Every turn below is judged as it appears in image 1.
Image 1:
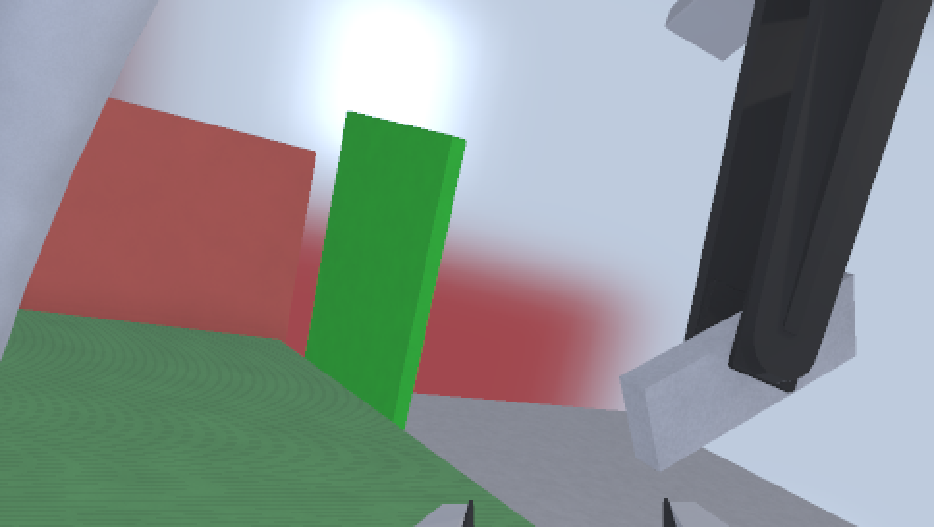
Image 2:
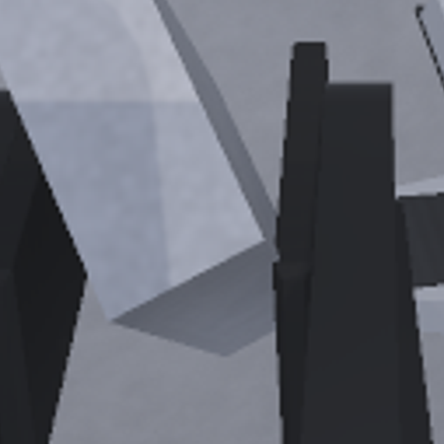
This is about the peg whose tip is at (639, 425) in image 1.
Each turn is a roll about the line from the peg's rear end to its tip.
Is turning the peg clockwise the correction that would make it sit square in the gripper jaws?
no
